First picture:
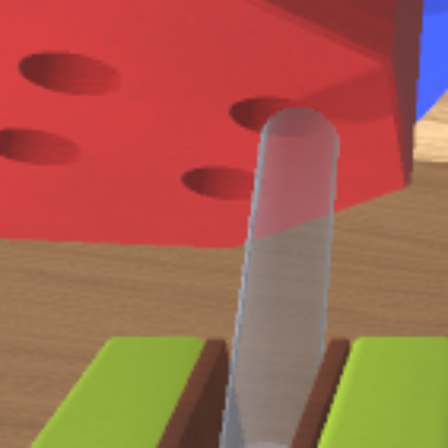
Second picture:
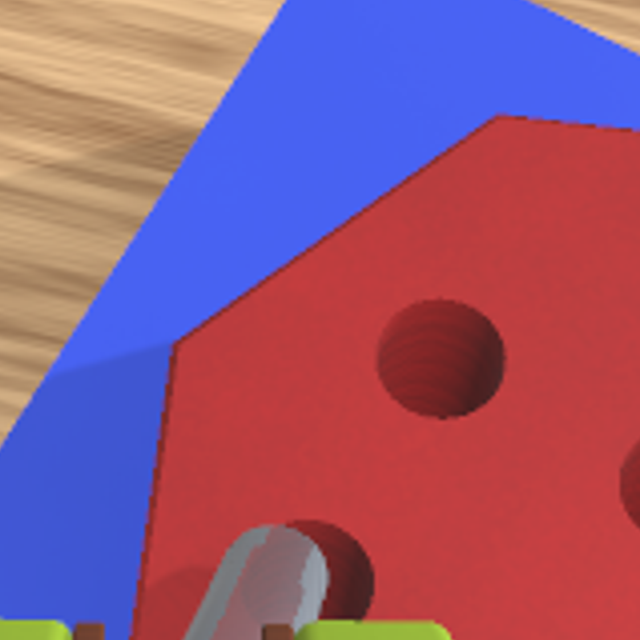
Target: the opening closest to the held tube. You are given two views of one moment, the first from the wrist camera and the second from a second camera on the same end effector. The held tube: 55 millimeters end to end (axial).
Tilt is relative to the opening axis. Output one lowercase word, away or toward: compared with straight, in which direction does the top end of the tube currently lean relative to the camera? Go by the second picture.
toward
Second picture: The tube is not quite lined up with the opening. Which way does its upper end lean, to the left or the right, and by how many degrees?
To the left, 4°
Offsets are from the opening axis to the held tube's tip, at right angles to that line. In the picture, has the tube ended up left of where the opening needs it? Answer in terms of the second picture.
Yes
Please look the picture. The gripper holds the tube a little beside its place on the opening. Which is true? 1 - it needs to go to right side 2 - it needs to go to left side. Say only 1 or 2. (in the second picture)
1
